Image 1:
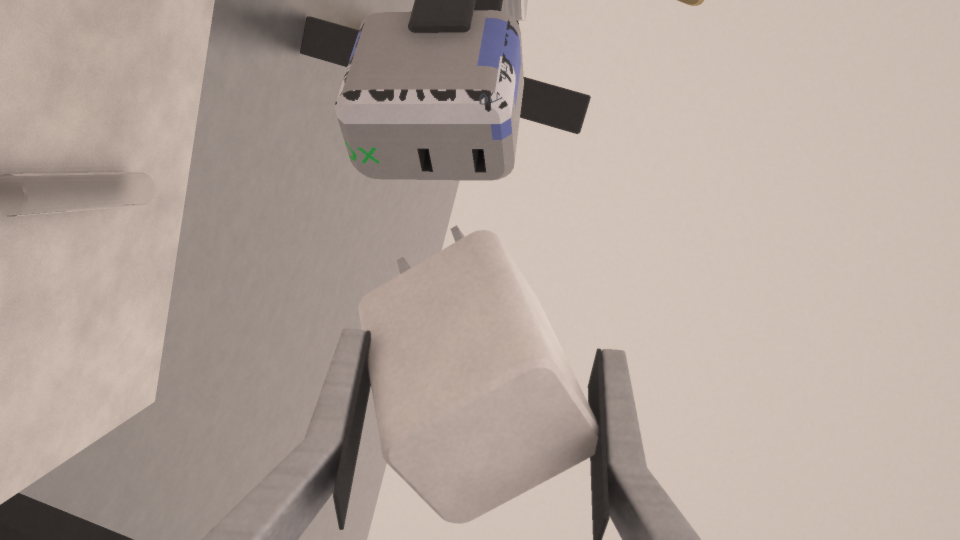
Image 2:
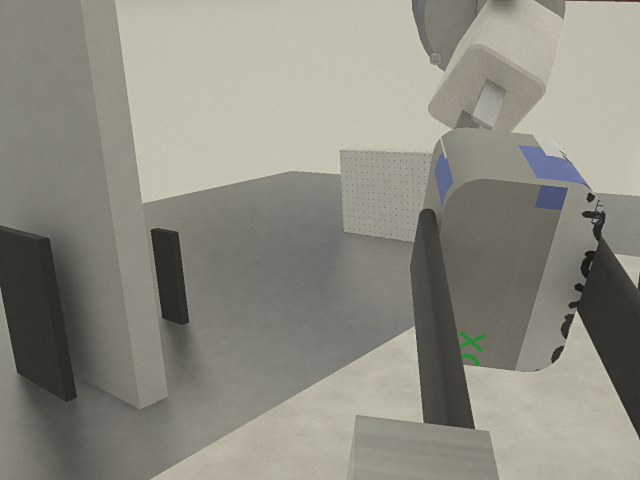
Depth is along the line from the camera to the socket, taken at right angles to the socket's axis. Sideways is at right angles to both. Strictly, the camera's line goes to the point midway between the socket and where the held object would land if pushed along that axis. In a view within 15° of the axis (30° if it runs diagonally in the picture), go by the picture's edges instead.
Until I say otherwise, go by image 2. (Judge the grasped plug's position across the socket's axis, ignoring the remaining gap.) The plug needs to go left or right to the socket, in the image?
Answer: Left

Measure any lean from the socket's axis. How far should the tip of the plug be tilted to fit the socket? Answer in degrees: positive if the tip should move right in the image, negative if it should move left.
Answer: +24°

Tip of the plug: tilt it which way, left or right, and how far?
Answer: 24° to the right

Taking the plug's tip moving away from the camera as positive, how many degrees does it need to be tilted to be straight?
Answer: -11°
